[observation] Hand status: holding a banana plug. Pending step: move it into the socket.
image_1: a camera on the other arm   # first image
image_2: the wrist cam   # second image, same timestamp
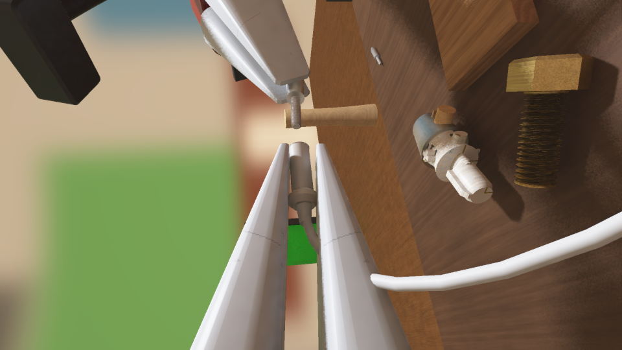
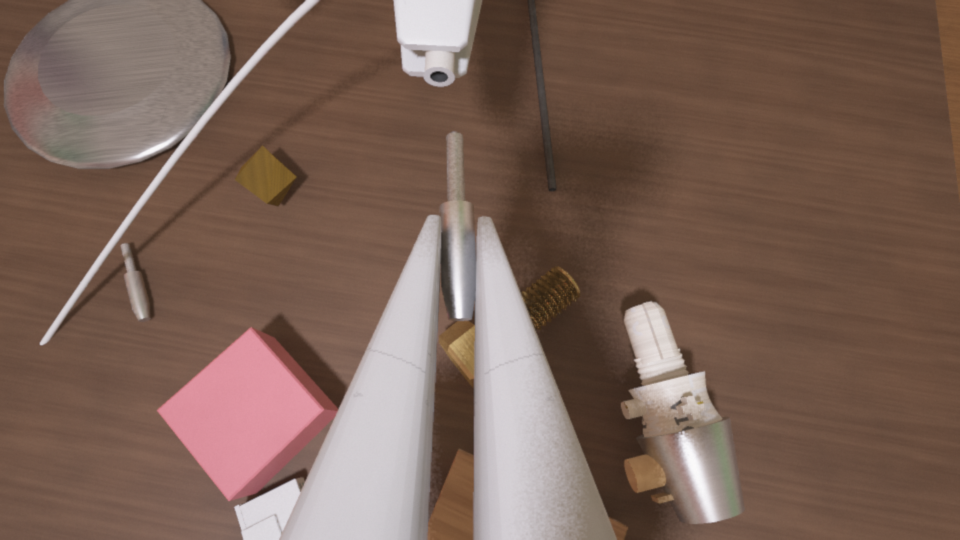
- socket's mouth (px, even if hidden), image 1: (298,148)
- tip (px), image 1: (296,126)
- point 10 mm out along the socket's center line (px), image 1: (297,128)
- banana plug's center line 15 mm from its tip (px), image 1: (295,102)
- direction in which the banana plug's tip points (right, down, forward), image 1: [0.04, 0.76, -0.65]
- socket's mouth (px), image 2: (439,76)
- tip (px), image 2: (454,134)
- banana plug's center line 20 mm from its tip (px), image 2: (456,215)
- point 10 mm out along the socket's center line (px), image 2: (436,112)
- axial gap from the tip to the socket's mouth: 15.5 mm
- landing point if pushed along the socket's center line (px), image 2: (457,77)
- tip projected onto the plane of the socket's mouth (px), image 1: (299,156)

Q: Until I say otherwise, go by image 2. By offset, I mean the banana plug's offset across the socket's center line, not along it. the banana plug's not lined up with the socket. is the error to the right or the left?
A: to the right

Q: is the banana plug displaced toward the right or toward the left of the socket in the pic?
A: toward the right

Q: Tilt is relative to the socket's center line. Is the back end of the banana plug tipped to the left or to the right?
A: right

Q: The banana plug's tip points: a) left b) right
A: a

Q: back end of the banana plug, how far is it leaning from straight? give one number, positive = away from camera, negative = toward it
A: +2.0°

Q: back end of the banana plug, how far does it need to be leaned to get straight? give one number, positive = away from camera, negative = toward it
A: -2.0°
